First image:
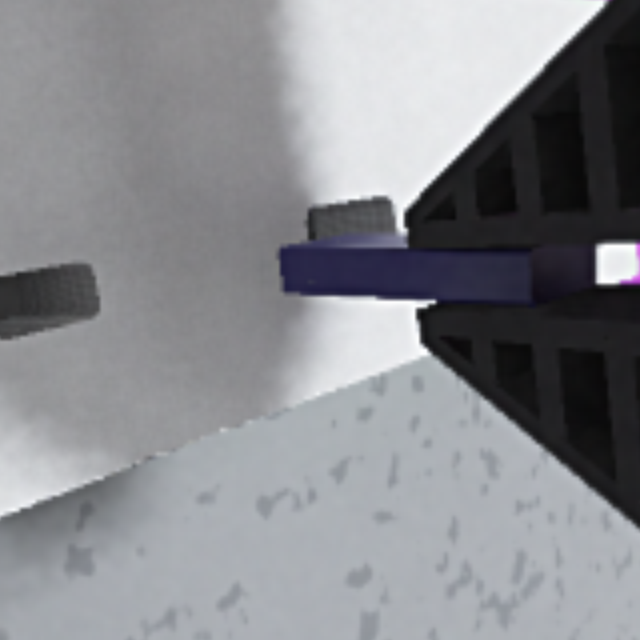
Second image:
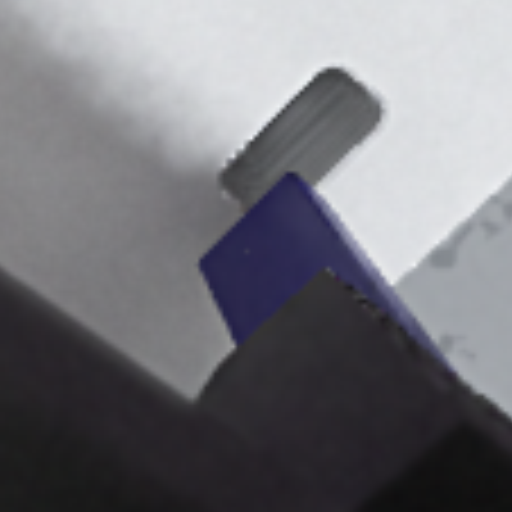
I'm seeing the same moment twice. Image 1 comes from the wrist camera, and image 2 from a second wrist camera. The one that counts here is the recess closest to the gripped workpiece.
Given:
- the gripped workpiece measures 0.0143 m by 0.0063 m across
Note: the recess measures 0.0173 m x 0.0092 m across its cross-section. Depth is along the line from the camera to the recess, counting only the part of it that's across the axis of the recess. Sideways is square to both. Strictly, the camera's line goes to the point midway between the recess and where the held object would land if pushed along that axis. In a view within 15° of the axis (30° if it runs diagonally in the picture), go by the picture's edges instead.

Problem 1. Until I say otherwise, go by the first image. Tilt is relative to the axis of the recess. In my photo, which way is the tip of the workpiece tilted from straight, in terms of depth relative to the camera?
Toward the camera

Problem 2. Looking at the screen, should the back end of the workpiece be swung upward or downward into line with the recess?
upward

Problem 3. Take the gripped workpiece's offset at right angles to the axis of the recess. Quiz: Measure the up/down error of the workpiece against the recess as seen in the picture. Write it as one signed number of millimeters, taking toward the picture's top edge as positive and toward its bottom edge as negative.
-3.8 mm

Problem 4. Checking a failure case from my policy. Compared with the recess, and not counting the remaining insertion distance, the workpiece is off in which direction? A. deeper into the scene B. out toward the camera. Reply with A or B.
B

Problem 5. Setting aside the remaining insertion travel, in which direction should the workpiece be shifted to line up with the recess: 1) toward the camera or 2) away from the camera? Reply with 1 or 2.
2
